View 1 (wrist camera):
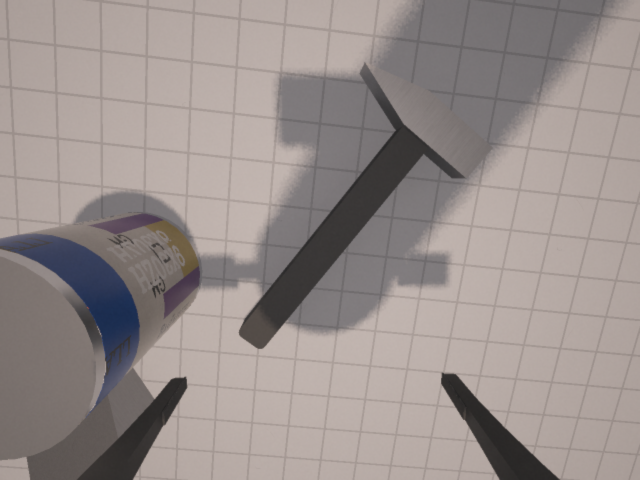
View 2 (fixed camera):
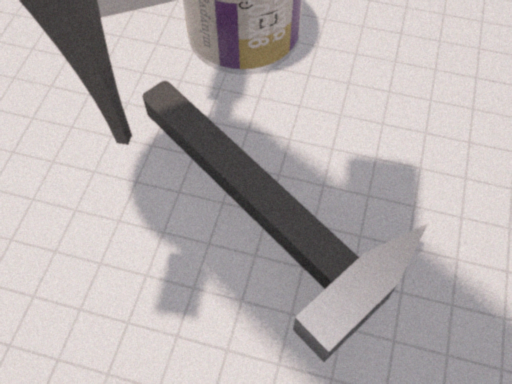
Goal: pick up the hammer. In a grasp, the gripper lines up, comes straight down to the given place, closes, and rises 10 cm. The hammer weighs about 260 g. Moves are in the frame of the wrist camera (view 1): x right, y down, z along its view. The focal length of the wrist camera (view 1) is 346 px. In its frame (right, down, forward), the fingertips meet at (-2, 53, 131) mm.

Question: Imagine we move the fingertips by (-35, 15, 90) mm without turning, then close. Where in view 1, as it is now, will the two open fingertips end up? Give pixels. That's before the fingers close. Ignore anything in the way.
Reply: (186, 348) and (337, 346)

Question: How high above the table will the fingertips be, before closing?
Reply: 10 mm

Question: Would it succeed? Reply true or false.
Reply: false
